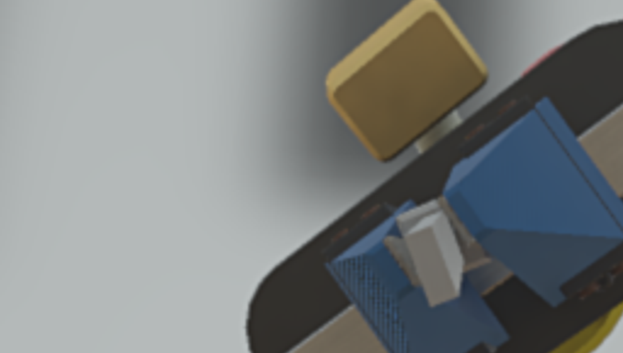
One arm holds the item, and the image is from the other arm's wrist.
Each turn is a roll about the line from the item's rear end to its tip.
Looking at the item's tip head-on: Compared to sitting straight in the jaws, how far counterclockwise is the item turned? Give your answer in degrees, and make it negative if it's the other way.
-15
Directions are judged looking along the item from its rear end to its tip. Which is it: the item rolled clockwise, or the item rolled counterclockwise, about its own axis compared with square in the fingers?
counterclockwise
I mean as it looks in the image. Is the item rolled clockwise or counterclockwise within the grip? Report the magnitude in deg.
15° clockwise
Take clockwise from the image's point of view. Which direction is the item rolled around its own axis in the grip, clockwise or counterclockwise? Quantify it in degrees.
15° clockwise
